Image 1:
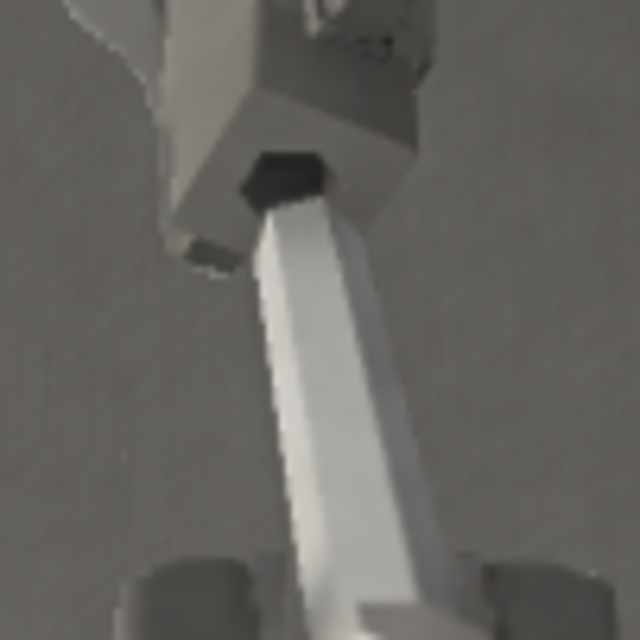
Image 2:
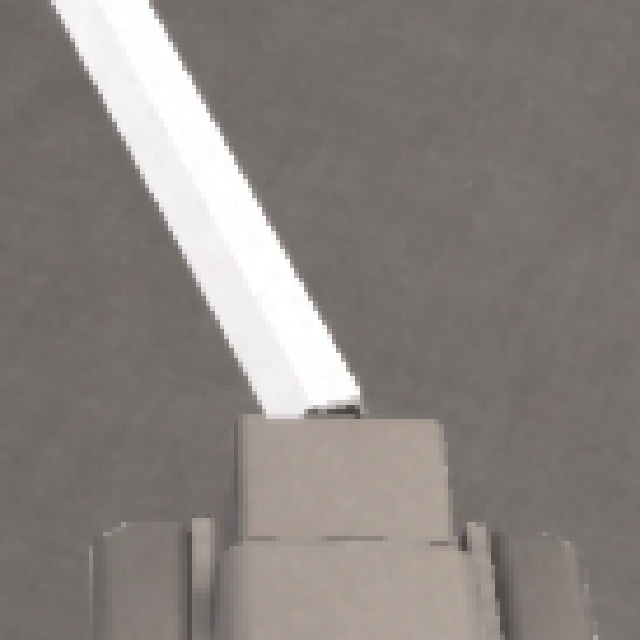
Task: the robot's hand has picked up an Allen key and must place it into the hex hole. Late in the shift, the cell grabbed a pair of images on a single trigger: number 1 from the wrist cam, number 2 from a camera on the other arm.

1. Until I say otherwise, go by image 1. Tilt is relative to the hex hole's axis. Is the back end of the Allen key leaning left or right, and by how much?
Right, 4°
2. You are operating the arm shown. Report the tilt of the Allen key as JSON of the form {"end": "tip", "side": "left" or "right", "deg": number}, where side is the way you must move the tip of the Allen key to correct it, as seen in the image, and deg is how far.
{"end": "tip", "side": "right", "deg": 4}
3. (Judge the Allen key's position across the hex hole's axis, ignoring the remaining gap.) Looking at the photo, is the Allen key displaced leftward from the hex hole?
No
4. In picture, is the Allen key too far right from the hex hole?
Yes
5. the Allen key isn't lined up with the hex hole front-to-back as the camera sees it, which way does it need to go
forward, toward the camera
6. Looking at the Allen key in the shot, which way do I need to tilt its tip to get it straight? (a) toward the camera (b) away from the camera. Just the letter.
a
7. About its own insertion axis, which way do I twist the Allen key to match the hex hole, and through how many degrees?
Clockwise, through 10 degrees.
